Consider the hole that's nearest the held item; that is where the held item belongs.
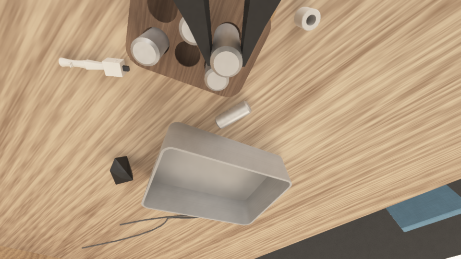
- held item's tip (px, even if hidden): (226, 36)
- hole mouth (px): (227, 36)
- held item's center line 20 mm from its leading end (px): (226, 48)
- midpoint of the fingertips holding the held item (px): (226, 59)
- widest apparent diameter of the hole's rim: 29 px
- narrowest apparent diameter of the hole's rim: 26 px
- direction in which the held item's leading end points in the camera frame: [-0.01, -0.68, 0.73]
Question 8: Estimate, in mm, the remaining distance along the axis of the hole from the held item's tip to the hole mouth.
Hard to tell when looking along the axis: about 3 to 18 mm. A look from the side would settle it.
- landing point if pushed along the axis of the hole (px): (225, 33)
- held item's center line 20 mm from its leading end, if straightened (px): (228, 44)
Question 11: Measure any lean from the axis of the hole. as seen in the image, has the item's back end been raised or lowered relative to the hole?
it's been lowered.
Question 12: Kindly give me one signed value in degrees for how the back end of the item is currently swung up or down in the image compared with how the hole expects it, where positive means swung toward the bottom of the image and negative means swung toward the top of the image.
+6°
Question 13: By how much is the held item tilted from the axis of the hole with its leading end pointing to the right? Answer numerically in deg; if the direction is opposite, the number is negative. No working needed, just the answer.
3
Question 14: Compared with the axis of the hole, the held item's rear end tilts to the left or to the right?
left
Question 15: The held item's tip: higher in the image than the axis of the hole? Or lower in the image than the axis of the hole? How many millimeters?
2.0 mm higher
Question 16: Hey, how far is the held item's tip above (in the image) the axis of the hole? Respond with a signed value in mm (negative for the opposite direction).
2.0
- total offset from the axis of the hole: 2.3 mm
